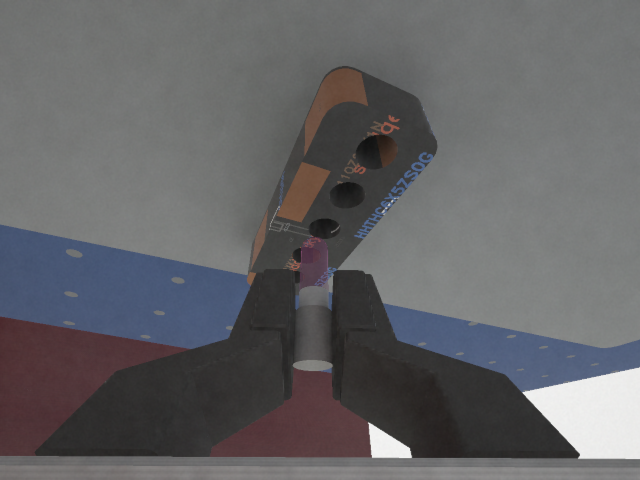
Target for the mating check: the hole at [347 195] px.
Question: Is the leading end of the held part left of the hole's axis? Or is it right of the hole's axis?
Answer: Left

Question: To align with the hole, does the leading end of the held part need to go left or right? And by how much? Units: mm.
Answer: Right, 11 mm

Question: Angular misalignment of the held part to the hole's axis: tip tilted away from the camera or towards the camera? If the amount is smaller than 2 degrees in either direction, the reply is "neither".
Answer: neither

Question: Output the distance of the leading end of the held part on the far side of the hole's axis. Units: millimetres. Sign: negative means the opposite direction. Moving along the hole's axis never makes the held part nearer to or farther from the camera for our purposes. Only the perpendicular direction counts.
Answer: 11

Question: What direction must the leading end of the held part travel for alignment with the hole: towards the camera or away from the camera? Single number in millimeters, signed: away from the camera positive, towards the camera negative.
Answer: -11

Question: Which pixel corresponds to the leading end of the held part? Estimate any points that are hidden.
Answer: [314, 239]

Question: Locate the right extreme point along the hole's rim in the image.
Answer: [365, 194]

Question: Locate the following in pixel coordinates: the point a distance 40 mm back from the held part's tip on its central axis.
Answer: [312, 364]

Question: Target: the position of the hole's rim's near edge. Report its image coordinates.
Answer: [347, 182]

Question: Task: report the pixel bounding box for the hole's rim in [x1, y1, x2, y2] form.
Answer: [328, 182, 365, 208]

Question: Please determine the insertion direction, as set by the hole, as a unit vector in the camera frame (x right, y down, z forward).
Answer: [-0.02, -0.79, 0.61]

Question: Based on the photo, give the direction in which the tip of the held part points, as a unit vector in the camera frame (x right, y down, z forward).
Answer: [0.00, -0.81, 0.59]

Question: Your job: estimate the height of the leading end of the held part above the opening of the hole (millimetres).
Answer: 9 mm

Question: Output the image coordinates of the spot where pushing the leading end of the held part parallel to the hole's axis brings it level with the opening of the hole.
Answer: [314, 220]

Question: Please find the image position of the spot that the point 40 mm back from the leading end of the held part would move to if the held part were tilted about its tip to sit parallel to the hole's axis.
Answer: [315, 362]

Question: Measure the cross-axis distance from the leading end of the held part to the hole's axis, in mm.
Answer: 16 mm
